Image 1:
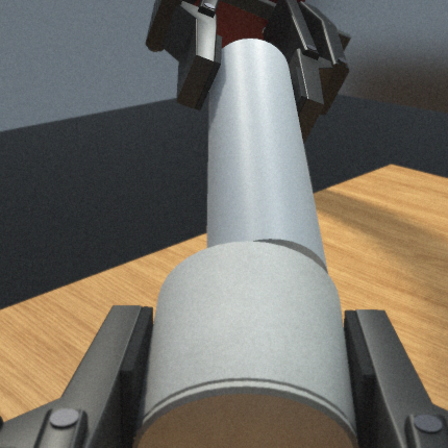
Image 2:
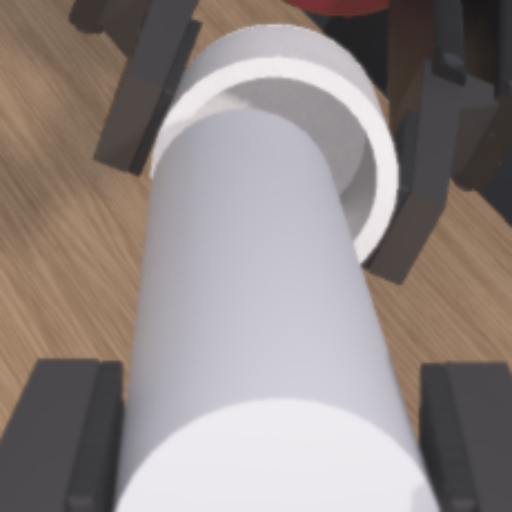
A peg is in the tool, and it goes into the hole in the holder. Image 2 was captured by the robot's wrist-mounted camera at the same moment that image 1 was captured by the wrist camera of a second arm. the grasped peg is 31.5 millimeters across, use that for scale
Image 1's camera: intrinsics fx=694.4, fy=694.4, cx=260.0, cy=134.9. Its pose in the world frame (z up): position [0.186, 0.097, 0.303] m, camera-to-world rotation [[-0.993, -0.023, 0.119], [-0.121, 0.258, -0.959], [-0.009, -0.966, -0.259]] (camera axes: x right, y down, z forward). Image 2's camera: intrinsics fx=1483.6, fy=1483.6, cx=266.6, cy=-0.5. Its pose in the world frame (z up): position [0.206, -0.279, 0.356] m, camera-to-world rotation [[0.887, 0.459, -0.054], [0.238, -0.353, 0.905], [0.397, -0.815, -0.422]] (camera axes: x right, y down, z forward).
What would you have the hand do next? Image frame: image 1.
Tilt the peg's back end 3 degrees right, pivoting on its tip. Move the peg 5 mm left and 3 mm to the near side. Then push it straight in.

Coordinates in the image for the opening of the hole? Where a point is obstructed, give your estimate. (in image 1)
(248, 310)

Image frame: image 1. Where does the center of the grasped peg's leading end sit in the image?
(267, 285)

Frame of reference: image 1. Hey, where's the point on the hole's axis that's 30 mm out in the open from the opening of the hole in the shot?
(250, 228)

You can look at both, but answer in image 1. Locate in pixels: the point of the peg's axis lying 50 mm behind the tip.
(257, 171)

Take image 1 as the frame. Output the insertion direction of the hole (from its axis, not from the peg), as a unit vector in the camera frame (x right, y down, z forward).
[0.00, 0.54, -0.84]

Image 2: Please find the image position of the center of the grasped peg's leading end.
(242, 199)

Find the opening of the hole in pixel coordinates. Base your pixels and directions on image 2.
(273, 178)

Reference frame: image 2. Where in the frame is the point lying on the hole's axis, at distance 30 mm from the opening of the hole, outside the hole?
(273, 227)

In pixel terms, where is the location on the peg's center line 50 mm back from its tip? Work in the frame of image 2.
(252, 305)

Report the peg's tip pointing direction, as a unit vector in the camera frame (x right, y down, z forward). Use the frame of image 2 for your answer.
[-0.05, -0.16, 0.99]

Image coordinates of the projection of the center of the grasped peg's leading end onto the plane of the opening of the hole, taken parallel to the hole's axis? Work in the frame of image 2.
(243, 182)

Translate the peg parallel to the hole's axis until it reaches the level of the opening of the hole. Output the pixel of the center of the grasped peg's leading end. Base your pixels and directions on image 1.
(268, 318)
